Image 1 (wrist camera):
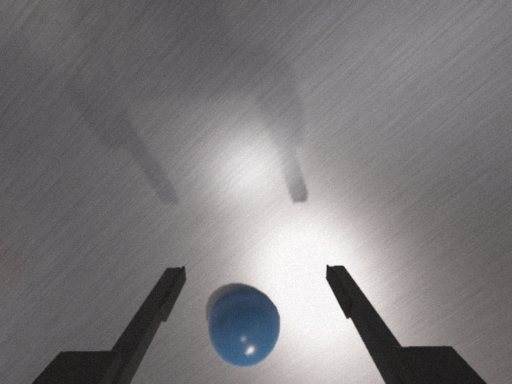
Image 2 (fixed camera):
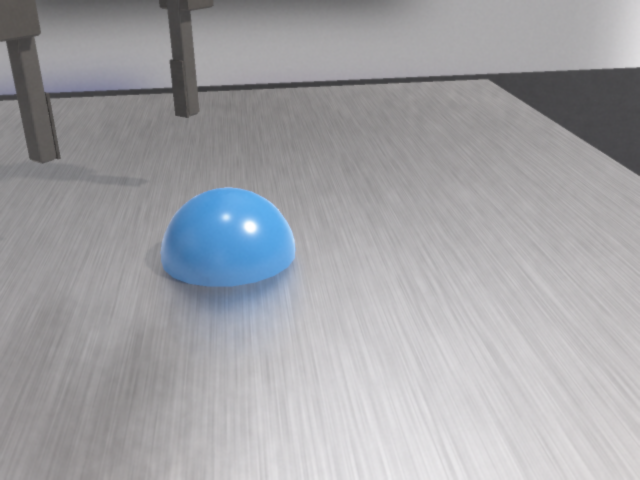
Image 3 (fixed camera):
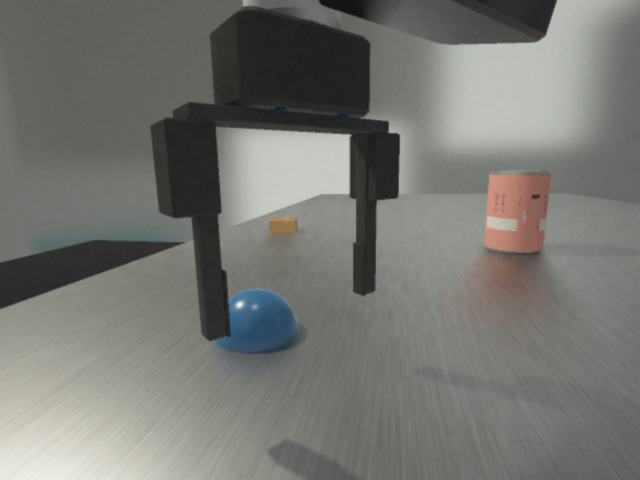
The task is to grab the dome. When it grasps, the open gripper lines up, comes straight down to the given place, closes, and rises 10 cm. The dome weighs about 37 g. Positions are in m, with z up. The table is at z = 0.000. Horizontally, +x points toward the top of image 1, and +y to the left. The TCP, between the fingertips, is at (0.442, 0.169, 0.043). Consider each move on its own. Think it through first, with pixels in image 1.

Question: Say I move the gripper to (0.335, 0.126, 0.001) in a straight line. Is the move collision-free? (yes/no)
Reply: Path of the gripper's tip: (255, 271) to (303, 350)
Height above the table: 0.043 m to 0.001 m
After 0.061 m, a finger hits the dome at (228, 324).
Answer: no

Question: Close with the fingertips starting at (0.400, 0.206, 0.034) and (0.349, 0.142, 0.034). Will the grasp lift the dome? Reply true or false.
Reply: Open fingertips: (200, 320) and (292, 378)
Their height above the table: 0.034 m
Way in: clear.
Between the pads: nothing. They close 0.003 m short of it.
Answer: false

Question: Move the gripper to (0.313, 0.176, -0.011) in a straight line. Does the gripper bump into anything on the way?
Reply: Path of the gripper's tip: (255, 271) to (248, 357)
Height above the table: 0.043 m to -0.011 m
After 0.112 m, a finger hits the table at (296, 349).
Answer: Yes.
